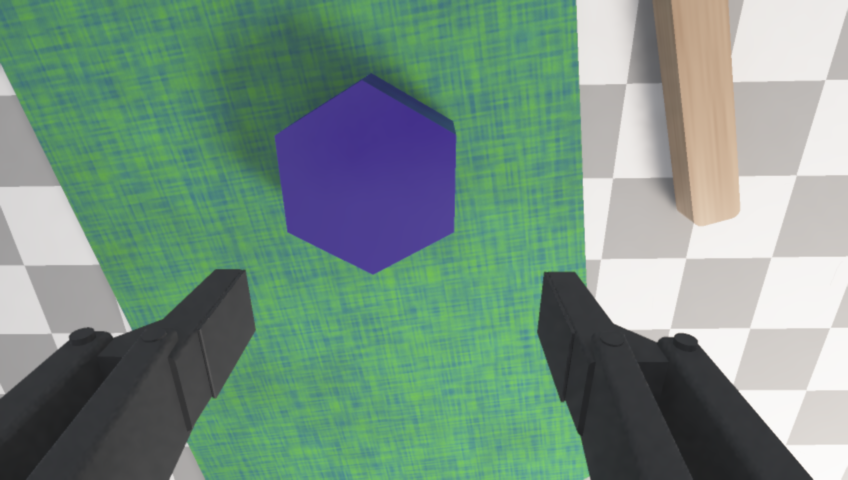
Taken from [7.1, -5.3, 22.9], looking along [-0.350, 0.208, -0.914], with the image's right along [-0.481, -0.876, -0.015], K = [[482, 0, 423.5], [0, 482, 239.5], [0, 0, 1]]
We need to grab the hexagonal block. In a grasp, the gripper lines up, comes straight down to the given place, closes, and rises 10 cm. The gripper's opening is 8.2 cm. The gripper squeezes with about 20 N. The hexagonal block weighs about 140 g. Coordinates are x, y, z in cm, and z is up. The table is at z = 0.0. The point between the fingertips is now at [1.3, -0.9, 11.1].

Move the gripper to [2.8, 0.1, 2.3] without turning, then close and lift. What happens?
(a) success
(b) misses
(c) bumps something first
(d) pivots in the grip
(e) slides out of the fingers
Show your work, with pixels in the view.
Open fingertips: [280, 181] and [464, 182]
Their height above the table: 2.3 cm
Way in: clear.
The fingers overlap it by 0.9 cm from their tips.
Width at the pads: 7.4 cm
Once gripped, the pads press on it head-on.
Weight: about 140 g
Center of mass: [372, 175], 0.1 cm horizontally from the middle of where it's gripped
The pads can hold that.
Answer: a
